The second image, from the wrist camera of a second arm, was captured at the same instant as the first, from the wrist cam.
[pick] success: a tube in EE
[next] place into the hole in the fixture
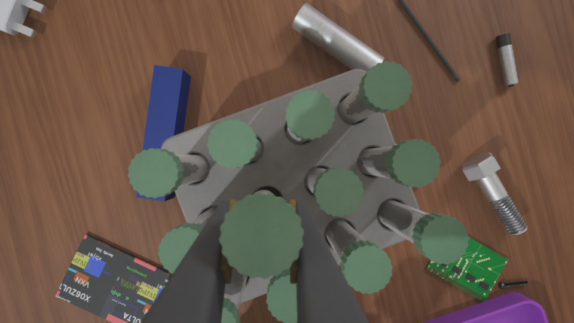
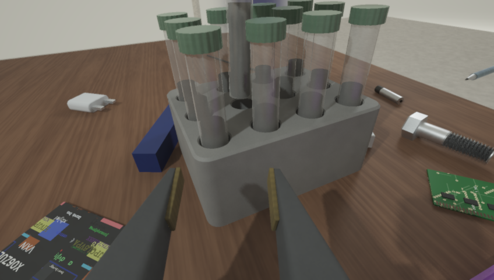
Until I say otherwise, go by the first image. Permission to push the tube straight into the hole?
Not yet. Tilt the tube's tail end 3 degrees left and 4 degrees toward the bottom of the picture, pivoting on its tip. Move the tube 2.2 mm right. Then slide it straight in.
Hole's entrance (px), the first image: (267, 201)
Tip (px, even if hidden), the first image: (263, 203)
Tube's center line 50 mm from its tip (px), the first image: (263, 211)
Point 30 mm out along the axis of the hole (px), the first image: (265, 209)
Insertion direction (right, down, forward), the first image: [-0.02, -0.01, 1.00]
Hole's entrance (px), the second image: (243, 102)
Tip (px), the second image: (240, 96)
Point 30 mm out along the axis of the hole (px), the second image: (241, 67)
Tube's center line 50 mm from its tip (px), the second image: (239, 28)
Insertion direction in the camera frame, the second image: [0.05, 0.82, 0.57]
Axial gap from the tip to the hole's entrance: 6.5 mm
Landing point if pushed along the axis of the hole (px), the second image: (241, 103)
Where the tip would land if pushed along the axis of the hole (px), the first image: (264, 202)
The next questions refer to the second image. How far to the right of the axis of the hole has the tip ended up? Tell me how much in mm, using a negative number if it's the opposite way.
-2.2
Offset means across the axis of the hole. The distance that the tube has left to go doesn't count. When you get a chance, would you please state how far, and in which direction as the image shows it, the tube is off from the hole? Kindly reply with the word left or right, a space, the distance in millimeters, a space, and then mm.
left 2.2 mm
